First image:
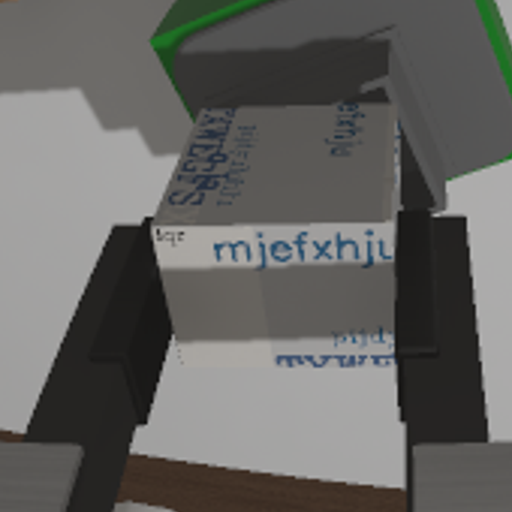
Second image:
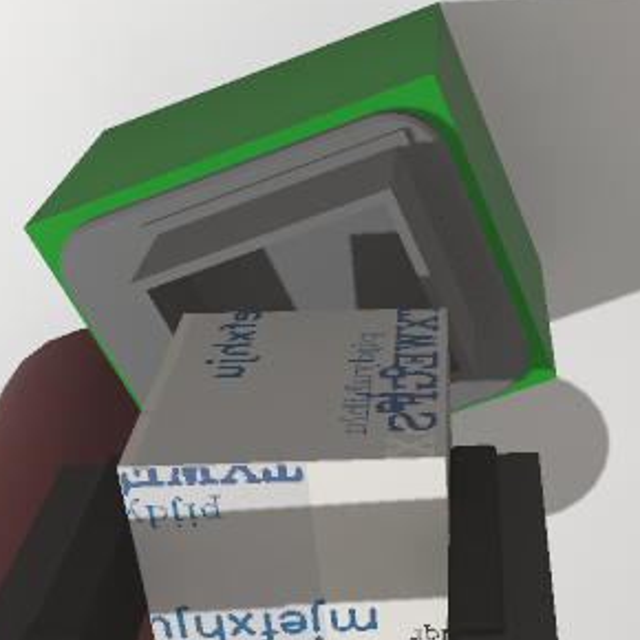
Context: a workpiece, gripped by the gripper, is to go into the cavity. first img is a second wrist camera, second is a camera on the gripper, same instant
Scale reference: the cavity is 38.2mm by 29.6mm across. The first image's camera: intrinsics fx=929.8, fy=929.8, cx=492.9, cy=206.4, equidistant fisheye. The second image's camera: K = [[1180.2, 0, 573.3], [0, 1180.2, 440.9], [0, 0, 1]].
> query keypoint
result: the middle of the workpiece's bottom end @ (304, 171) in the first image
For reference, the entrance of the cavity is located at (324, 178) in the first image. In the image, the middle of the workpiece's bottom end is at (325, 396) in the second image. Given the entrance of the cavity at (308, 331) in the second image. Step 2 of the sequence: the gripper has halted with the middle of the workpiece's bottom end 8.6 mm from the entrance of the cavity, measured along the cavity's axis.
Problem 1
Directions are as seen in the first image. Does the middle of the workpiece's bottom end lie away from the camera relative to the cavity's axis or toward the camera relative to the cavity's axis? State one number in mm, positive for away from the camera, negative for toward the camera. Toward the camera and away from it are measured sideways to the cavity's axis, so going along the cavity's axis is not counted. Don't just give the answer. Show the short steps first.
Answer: The first image: leading end at (304, 171), cavity at (324, 178)
The second image: leading end at (325, 396), cavity at (308, 331)
Let g be the gap along the axis, d the offset away from the first image's camera, and s the offset to the right in the first image
s ≈ -4.2 mm
In the first image it looks -0.7 mm out along the axis: 0.51 g + 0.86 d + 0.02 s = -0.7
In the second image it looks 8.9 mm out along the axis: 0.46 g - 0.88 d + 0.07 s = 8.9
Solving: g = 8.7 mm, d = -5.9 mm
Final answer: -5.9
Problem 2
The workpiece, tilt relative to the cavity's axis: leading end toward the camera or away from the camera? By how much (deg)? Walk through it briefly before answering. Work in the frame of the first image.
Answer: If it were straight, the workpiece would be seen about 30° from end-on
It's seen about 31° from end-on
Its rear end leans 31 - 30 = 1° away from the camera, so its leading end points toward the camera
Final answer: 1° toward
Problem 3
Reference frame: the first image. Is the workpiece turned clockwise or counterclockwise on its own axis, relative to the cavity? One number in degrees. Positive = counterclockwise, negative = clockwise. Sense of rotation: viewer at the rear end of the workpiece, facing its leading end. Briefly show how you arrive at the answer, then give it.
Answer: Across its leading end, its midline runs from (211, 174) to (399, 169)
Matched to the cavity, that would run from (220, 201) to (392, 140)
So it's rolled about 20° clockwise
Final answer: -20
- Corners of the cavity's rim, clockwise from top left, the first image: (210, 150), (383, 85), (437, 205), (273, 261)
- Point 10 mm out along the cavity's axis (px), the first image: (320, 204)
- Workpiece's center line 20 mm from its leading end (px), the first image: (292, 229)
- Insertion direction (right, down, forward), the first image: [-0.08, -0.53, 0.84]
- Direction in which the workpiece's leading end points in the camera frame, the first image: [-0.07, -0.53, 0.84]
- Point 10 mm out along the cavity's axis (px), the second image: (301, 362)
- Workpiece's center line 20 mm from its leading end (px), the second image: (312, 469)
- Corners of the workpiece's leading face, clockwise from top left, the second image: (183, 313), (446, 307), (453, 471), (212, 480)
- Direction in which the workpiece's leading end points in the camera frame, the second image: [-0.09, -0.53, 0.84]
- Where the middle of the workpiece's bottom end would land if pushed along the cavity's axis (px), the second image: (331, 369)
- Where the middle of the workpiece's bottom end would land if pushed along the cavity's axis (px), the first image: (308, 150)
